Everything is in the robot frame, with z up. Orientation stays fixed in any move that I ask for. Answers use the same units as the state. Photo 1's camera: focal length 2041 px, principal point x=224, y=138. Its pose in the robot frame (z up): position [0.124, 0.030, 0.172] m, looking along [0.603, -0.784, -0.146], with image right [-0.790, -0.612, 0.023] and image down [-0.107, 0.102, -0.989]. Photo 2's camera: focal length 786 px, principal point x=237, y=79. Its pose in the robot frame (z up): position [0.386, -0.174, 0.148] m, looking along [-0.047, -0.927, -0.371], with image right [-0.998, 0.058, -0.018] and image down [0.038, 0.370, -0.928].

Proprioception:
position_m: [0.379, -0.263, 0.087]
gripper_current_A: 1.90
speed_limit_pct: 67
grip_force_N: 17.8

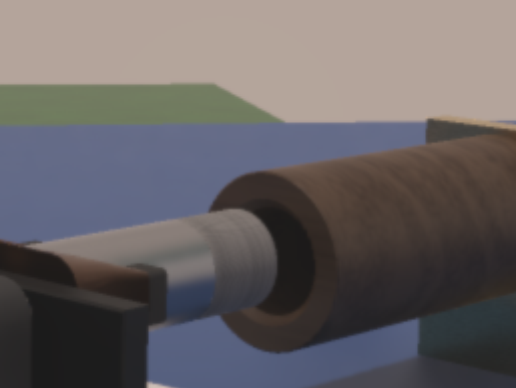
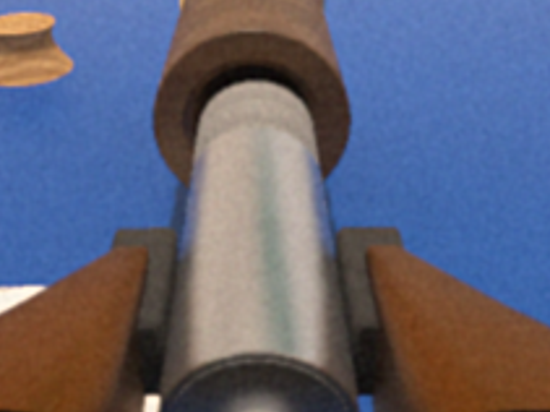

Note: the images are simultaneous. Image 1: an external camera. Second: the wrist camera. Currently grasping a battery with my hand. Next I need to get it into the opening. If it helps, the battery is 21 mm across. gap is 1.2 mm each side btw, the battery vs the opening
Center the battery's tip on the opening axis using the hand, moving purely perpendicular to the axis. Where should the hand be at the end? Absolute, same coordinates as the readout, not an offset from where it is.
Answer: [0.380, -0.263, 0.085]

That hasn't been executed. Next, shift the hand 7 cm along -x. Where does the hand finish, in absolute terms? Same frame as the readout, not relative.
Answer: [0.309, -0.263, 0.087]
